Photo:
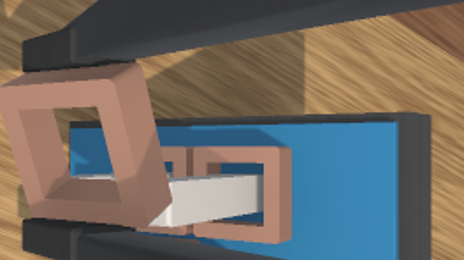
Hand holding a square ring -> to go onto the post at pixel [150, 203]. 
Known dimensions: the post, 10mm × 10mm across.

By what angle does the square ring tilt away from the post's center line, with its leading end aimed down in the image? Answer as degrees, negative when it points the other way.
-23

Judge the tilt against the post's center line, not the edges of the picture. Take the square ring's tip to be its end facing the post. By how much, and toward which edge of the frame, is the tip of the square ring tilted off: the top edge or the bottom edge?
23° toward the top edge

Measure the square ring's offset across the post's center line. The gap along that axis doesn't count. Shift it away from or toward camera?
Away

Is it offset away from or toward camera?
Toward

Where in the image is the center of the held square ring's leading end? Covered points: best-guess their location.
(96, 136)

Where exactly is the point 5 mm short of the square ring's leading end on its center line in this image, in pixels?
(80, 147)

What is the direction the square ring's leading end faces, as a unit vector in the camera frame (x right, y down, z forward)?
[0.57, -0.39, 0.72]

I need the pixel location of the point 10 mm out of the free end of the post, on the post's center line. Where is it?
(124, 206)

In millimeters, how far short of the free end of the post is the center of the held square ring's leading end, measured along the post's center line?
34.6 mm

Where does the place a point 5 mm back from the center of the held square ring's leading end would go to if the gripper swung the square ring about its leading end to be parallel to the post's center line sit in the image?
(79, 135)

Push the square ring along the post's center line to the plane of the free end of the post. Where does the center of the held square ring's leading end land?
(194, 137)

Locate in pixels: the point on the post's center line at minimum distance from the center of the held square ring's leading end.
(48, 215)
